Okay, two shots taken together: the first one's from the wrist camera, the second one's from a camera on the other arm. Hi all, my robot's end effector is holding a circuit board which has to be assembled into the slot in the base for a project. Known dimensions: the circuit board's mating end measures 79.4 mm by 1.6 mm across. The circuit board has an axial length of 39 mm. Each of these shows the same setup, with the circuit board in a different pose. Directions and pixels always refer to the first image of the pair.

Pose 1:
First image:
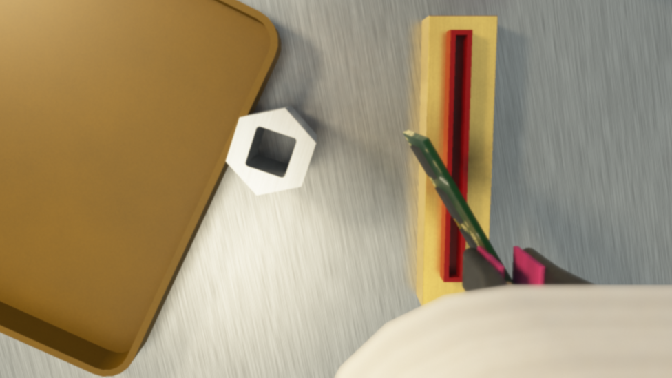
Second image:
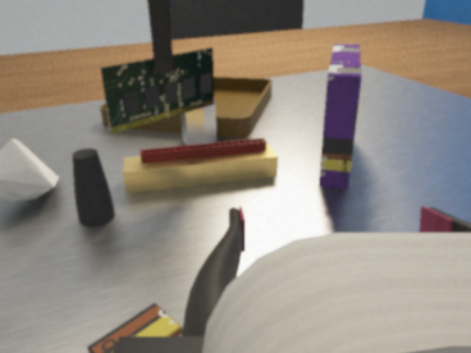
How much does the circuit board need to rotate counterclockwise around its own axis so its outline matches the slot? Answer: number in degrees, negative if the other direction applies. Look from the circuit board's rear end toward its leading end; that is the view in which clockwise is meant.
-31
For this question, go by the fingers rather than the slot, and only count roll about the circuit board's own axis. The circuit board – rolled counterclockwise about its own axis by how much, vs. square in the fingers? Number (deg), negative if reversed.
+31
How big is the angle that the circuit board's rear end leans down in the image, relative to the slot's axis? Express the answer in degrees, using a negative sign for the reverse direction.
-1
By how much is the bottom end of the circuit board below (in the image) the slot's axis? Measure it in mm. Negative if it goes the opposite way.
+23.0
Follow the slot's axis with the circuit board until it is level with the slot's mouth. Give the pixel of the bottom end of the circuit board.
x=455, y=227

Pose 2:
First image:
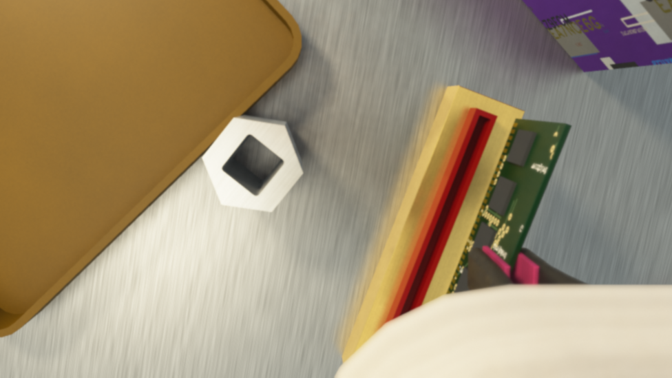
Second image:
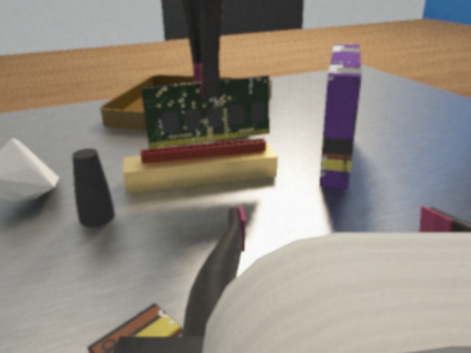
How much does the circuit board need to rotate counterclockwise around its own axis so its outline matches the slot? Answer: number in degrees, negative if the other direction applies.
-1
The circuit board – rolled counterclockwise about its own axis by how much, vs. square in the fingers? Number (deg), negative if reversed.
-20
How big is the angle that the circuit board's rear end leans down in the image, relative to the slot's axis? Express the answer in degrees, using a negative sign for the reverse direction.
0
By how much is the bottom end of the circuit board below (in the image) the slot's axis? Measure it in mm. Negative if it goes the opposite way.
-0.3
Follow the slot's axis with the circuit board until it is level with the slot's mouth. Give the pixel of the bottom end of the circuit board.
x=463, y=238

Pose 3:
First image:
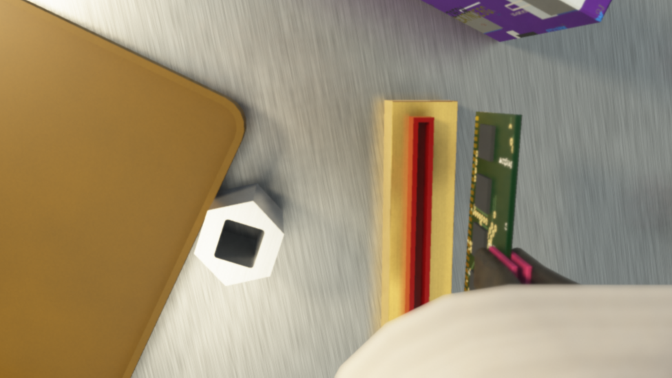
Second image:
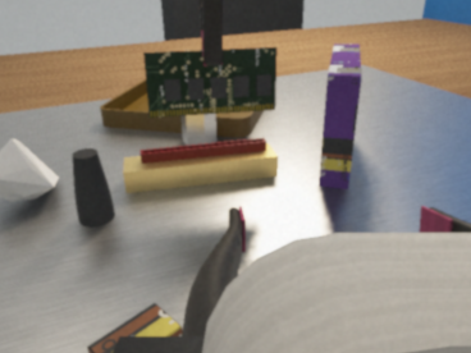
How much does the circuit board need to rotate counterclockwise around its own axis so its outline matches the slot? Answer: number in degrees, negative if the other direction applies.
+2
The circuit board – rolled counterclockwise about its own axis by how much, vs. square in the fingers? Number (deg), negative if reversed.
-2
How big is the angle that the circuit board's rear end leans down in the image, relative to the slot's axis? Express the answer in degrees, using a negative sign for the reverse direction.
-1
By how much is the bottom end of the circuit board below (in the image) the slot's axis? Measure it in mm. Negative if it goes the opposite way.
-5.7
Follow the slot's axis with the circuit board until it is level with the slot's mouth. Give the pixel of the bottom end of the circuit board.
x=447, y=224
